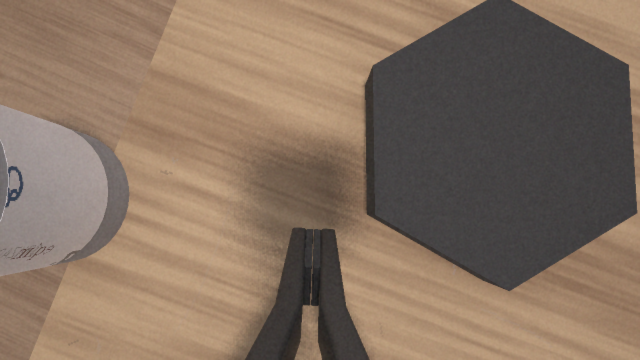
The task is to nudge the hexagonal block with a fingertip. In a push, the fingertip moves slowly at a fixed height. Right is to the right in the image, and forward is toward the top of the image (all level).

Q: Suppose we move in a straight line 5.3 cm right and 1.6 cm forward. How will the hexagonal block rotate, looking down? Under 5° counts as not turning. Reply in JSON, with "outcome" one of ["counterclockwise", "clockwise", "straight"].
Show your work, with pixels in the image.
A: The push goes from (312, 247) to (493, 193).
In the image, it goes mostly right.
The center of mass is at (490, 143). Projected to the push's height, it's at (495, 141).
The push's line passes below the center of mass.
Pushing right, below the center of mass, turns it counterclockwise.
Answer: {"outcome": "counterclockwise"}
